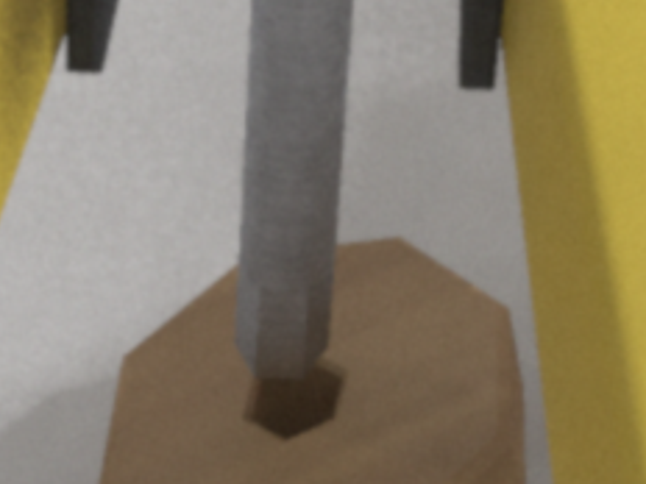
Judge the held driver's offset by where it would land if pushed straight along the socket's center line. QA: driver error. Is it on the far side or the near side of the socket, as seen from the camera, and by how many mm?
Far side, 2.0 mm
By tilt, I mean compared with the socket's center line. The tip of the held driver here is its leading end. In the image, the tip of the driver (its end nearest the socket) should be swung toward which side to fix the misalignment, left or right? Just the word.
right
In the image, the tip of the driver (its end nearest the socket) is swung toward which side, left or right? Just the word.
left
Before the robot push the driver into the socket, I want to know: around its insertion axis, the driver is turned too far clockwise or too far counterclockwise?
Too far clockwise
